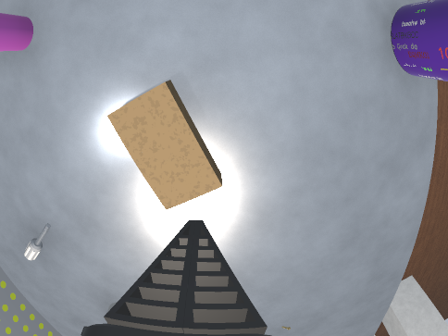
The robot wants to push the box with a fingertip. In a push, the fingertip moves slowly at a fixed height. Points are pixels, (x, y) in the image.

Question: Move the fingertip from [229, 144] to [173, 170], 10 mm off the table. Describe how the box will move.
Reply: It slides, and turns clockwise by about 40° (seen from above).
